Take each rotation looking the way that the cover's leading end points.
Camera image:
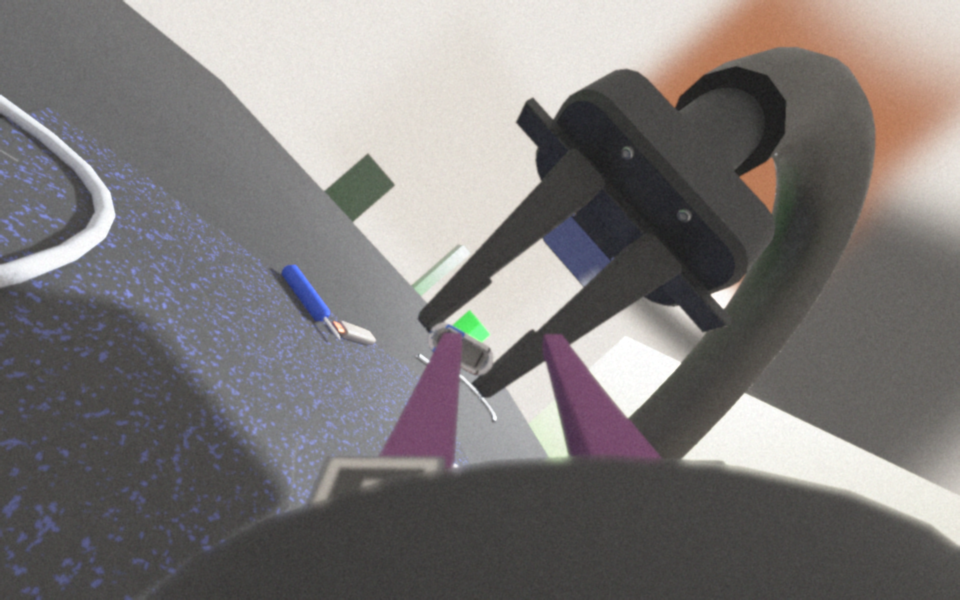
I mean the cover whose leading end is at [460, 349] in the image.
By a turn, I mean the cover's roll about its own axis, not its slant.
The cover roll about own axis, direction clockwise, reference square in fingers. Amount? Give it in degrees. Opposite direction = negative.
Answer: 21

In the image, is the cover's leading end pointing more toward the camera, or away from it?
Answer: Toward

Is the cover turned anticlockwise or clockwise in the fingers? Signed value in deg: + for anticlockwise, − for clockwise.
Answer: -21
